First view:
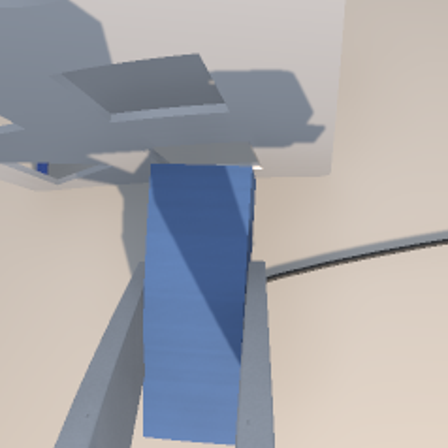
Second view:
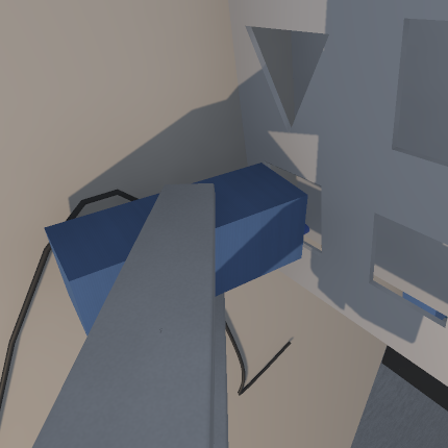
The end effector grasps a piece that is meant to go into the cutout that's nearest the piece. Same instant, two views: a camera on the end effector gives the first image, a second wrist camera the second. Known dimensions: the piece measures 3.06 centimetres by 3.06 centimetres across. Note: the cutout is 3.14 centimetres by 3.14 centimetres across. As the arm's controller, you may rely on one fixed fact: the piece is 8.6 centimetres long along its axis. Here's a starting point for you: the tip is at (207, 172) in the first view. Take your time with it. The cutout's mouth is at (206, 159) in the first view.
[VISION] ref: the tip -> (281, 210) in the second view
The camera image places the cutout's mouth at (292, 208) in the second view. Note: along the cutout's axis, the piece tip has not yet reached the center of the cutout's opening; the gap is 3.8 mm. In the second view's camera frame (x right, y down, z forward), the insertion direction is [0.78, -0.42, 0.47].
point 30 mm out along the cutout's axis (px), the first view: (204, 250)
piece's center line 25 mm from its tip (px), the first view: (203, 248)
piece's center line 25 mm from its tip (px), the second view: (229, 229)
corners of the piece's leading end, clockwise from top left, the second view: (261, 162), (308, 194), (301, 258), (260, 222)
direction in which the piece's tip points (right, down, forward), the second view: [0.83, -0.33, 0.45]
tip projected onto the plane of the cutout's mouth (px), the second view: (288, 206)
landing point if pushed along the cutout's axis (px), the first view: (208, 161)

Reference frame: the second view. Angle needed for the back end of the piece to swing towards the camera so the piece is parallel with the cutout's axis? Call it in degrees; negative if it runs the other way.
+1.2

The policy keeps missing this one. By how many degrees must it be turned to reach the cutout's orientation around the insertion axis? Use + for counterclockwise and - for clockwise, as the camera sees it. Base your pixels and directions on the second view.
5.5°

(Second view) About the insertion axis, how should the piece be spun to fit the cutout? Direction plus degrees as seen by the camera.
CCW 5.5°

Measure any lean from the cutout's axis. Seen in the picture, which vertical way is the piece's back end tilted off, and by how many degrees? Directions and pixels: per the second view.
Up, 5.8°

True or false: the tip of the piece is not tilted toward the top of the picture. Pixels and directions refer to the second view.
True

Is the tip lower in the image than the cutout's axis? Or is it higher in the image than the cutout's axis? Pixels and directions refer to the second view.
higher

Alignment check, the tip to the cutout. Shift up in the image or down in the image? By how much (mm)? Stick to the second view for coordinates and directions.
2 mm down

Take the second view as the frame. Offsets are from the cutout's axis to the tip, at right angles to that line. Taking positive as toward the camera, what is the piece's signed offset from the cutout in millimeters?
-2 mm

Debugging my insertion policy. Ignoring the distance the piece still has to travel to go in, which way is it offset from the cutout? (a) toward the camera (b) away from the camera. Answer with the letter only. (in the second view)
b

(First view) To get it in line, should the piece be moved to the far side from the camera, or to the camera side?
To the camera side, 3 mm.

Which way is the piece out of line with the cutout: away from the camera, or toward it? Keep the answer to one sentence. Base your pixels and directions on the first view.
It is out of line away from the camera.
